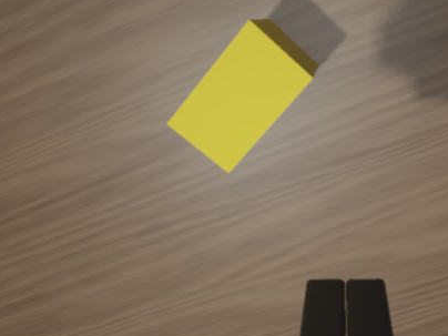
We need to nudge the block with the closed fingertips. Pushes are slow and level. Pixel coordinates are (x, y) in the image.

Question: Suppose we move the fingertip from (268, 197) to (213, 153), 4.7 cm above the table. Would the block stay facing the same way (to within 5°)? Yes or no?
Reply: No

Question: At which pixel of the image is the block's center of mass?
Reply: (250, 91)
